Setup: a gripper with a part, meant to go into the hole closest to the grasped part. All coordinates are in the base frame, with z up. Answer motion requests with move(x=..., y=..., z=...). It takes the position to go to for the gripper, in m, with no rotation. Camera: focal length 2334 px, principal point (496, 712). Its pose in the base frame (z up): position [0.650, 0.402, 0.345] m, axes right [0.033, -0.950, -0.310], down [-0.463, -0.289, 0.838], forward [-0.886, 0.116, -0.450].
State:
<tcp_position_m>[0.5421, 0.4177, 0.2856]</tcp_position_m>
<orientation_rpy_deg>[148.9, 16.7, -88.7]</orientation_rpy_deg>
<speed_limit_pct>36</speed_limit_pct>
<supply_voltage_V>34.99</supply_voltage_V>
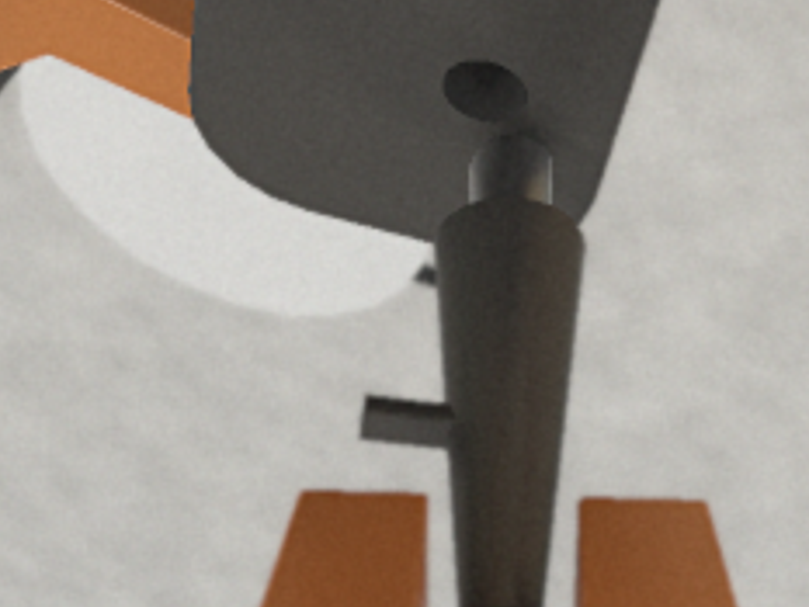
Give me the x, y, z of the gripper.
[0.5421, 0.4177, 0.2856]
